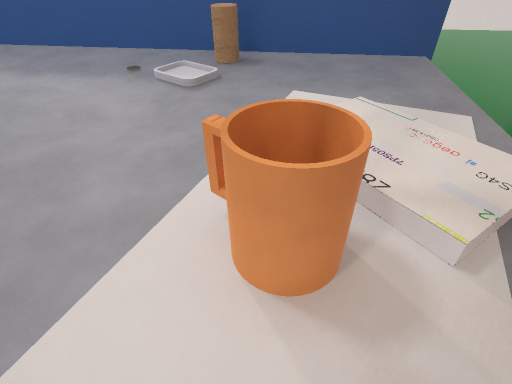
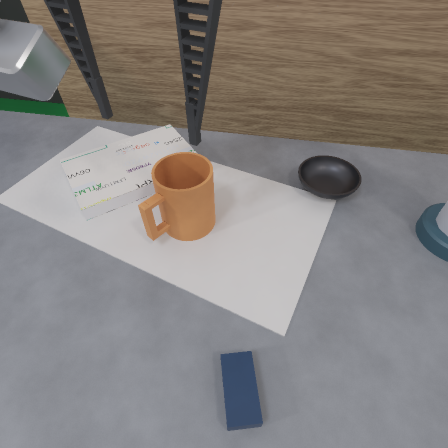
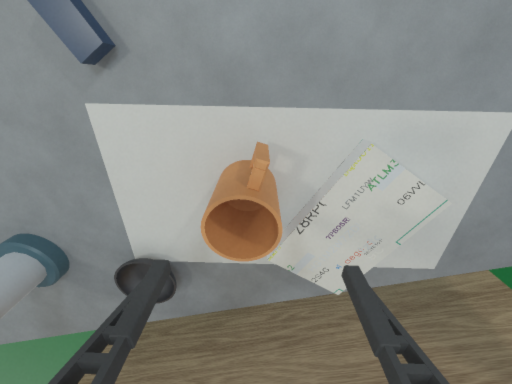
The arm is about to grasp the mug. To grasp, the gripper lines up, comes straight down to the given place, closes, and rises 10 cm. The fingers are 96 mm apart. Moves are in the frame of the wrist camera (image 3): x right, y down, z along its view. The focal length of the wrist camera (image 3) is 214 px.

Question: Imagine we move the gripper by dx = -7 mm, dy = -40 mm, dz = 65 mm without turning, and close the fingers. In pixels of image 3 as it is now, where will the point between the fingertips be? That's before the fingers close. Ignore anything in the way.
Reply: [247, 194]

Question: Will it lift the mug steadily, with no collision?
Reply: No

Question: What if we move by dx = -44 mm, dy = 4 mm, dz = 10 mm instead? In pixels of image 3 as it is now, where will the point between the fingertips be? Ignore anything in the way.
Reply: [183, 268]

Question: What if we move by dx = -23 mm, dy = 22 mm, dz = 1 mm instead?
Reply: [215, 305]
